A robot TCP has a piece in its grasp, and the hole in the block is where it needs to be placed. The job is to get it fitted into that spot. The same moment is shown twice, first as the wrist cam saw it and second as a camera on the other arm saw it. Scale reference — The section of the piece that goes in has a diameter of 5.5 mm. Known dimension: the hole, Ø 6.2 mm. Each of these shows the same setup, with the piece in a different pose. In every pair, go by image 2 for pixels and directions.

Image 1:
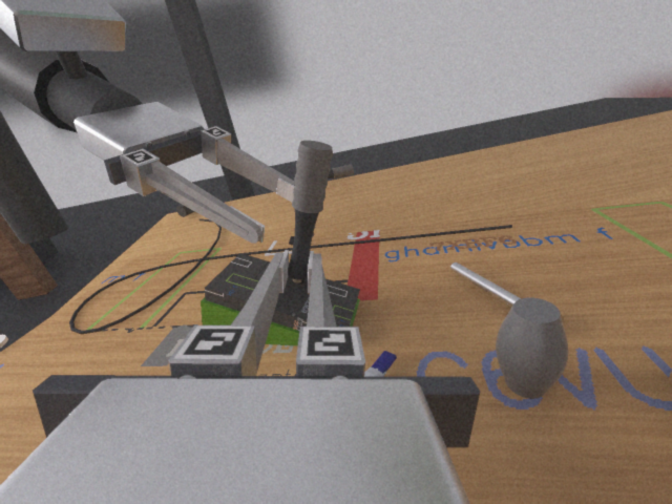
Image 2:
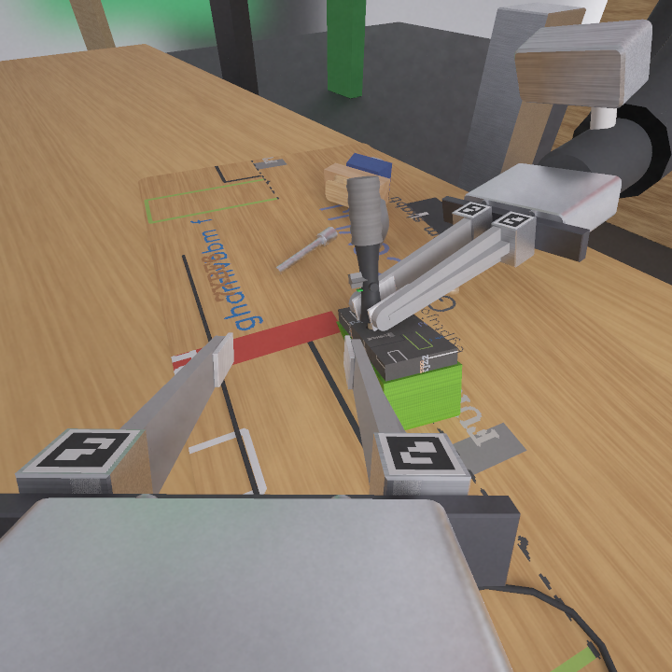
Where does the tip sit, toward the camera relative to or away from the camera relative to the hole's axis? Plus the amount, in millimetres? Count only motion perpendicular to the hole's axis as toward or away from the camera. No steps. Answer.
Toward, 1.0 mm

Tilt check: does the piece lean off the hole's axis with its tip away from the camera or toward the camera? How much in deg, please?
0°

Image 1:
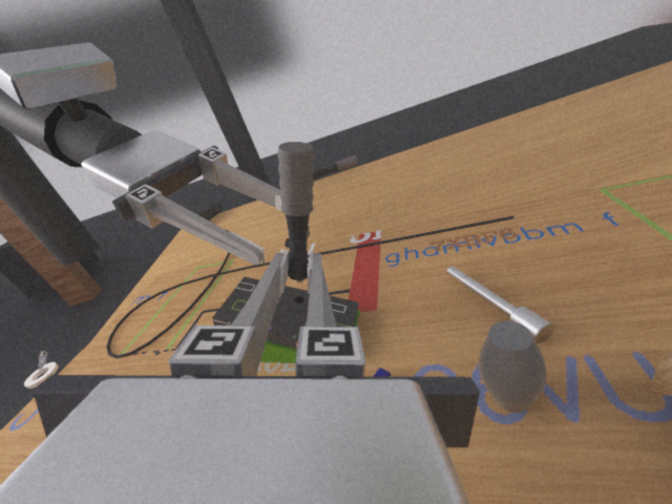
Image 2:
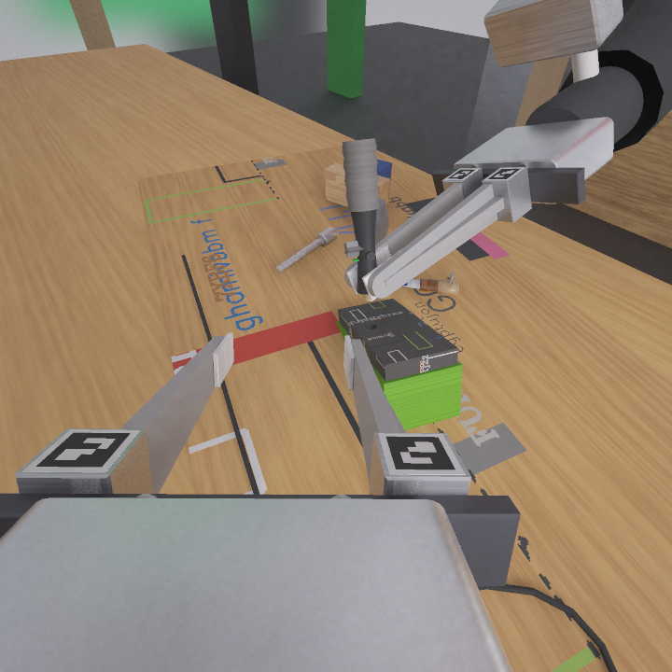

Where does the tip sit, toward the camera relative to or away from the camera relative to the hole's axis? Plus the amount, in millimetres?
0.0 mm

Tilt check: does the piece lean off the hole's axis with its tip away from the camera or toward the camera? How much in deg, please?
0°

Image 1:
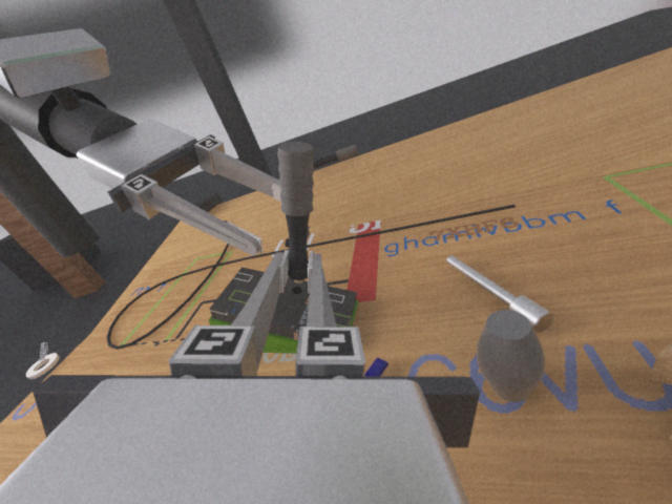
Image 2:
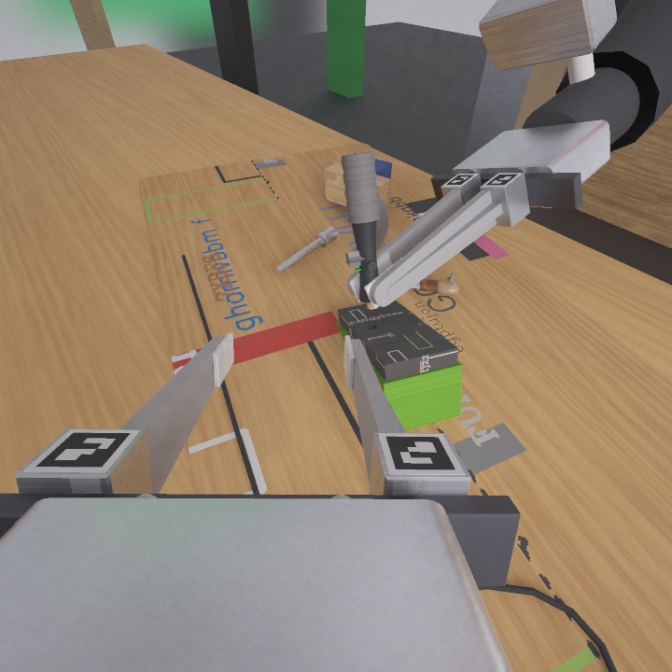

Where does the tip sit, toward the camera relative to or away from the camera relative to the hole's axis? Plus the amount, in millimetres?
Away, 2.6 mm

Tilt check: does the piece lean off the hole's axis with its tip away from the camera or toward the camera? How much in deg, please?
Away, 1°

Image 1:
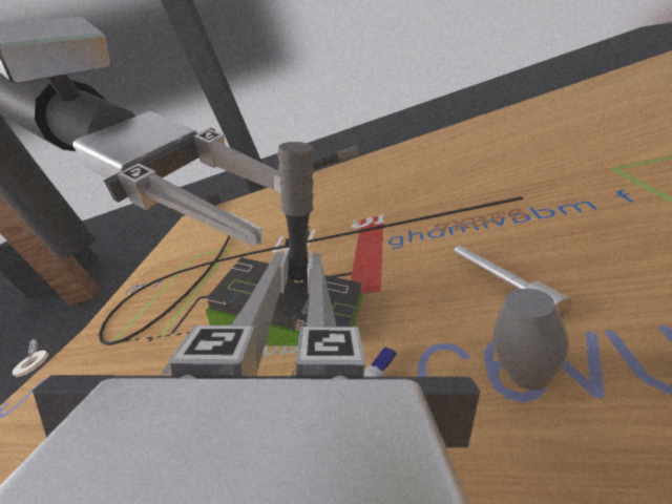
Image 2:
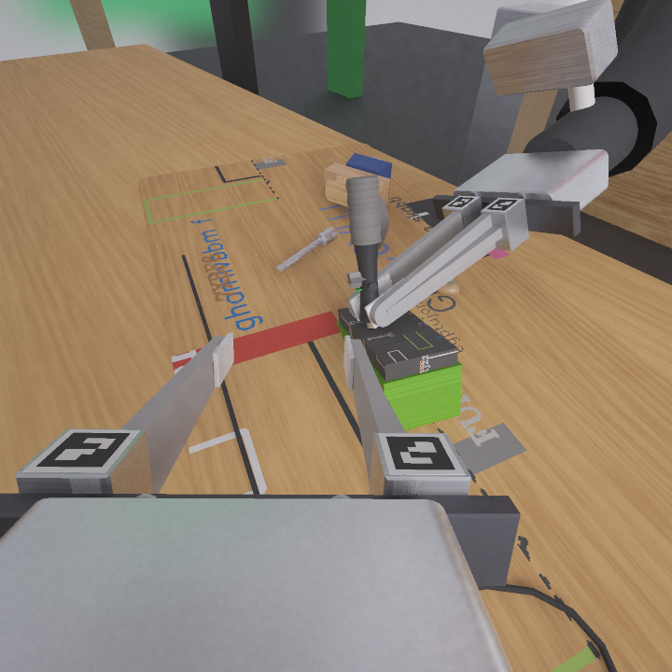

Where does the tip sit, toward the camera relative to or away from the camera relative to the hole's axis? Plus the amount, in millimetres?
0.0 mm

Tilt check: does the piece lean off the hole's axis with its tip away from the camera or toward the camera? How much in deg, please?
0°

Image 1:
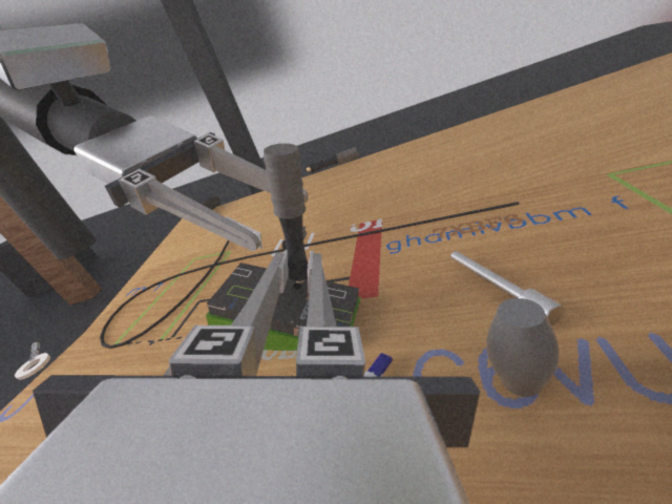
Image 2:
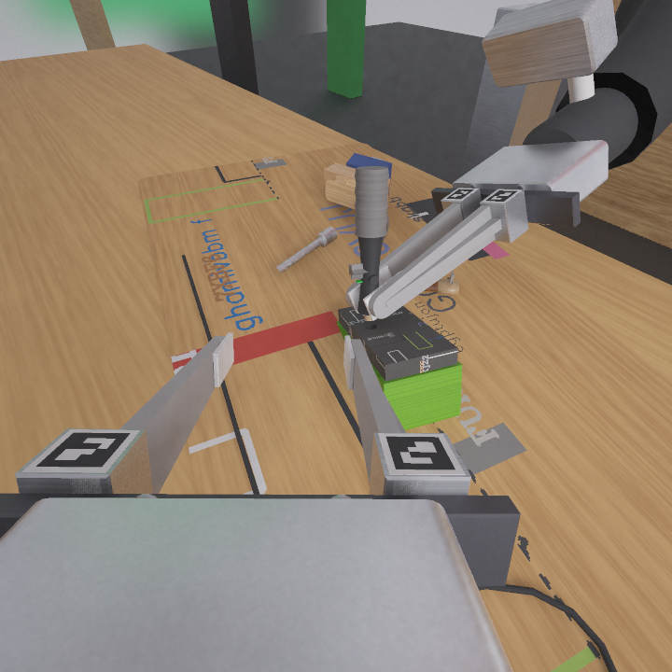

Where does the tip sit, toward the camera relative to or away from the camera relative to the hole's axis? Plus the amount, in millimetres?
Away, 1.3 mm

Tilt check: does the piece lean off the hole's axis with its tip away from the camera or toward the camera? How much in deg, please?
Away, 3°

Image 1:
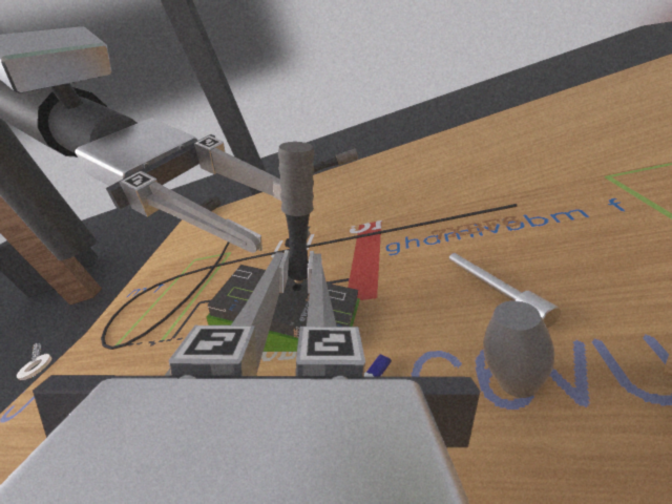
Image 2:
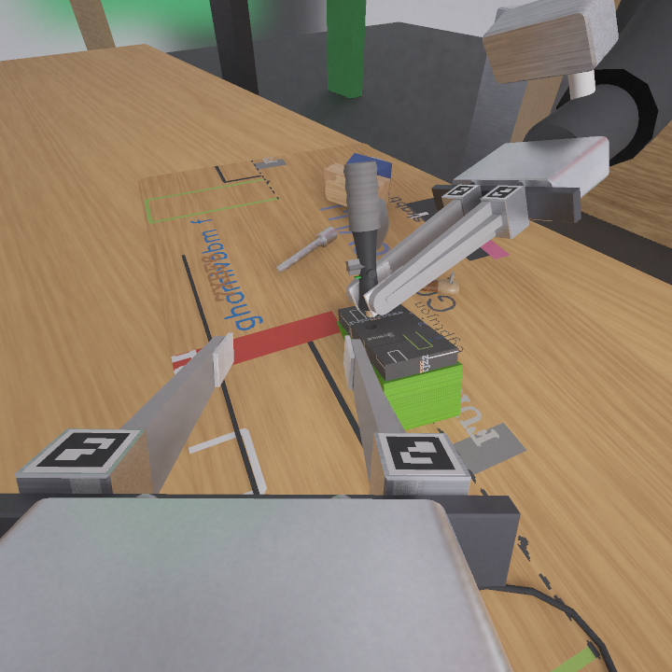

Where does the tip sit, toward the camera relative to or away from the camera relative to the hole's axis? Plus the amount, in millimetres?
Away, 1.4 mm

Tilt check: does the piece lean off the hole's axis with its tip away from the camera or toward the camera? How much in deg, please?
0°
